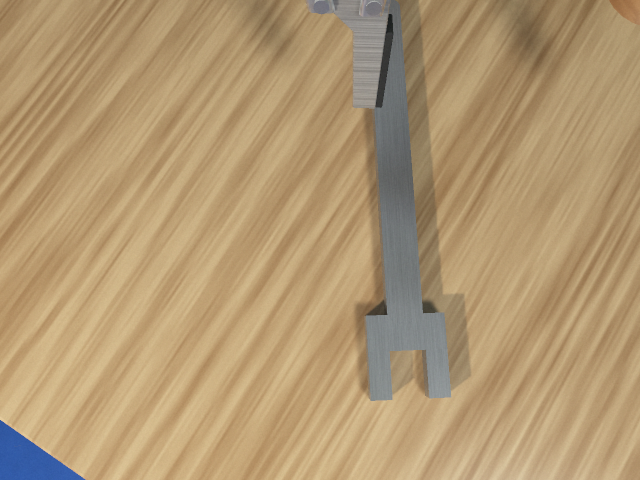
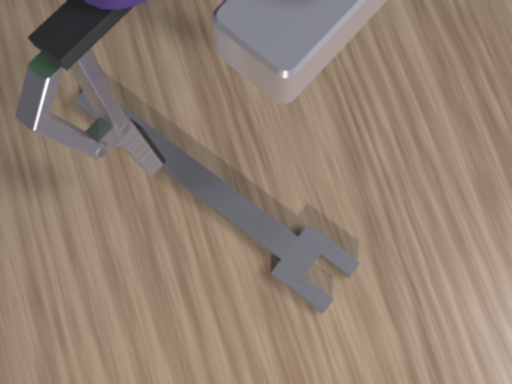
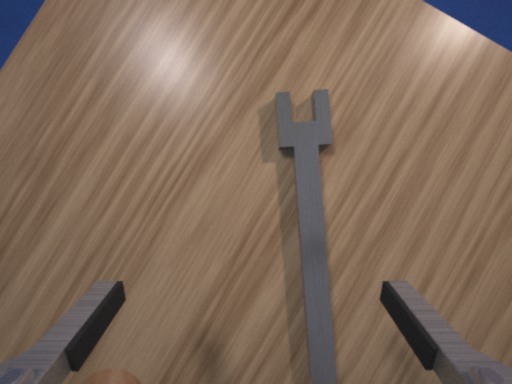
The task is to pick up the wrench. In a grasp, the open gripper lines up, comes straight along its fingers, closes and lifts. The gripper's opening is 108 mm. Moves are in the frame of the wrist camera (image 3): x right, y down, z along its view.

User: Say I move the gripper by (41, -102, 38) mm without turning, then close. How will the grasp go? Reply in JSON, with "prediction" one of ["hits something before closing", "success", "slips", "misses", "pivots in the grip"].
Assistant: {"prediction": "misses"}

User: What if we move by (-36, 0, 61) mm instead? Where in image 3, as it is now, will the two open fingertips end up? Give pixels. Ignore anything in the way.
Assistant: (117, 254) and (281, 255)
